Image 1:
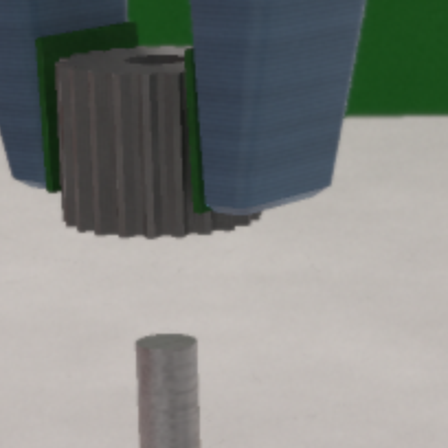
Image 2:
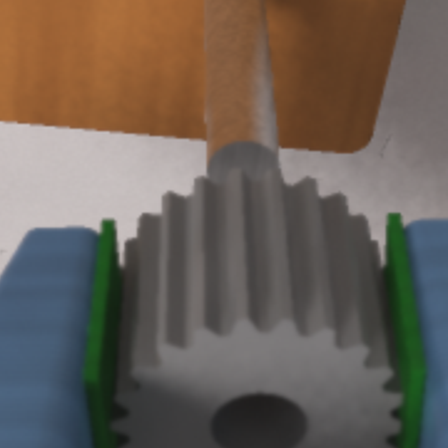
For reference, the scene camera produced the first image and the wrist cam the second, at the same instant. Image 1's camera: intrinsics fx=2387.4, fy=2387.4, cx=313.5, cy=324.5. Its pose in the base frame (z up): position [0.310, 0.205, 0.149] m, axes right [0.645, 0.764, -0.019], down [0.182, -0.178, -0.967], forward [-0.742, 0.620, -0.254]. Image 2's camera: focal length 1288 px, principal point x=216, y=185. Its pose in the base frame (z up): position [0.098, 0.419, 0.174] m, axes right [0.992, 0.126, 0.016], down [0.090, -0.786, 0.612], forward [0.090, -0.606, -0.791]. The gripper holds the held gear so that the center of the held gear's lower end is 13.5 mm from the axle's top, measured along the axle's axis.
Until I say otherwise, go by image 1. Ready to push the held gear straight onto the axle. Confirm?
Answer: Yes. It's lined up and straight, so push it straight on.
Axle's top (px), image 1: x=166, y=341
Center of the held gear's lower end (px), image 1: x=162, y=217
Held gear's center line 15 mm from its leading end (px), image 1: x=157, y=75
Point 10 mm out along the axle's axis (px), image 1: x=162, y=250
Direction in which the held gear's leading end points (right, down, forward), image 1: [0.02, 0.97, 0.25]
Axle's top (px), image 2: x=243, y=170
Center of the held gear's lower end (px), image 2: x=250, y=270
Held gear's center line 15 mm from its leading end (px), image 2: x=258, y=408
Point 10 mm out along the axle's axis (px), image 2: x=247, y=243
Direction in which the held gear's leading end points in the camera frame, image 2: [-0.01, -0.61, 0.79]
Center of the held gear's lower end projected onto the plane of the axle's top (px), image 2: x=245, y=170
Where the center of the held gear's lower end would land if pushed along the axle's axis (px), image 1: x=167, y=341
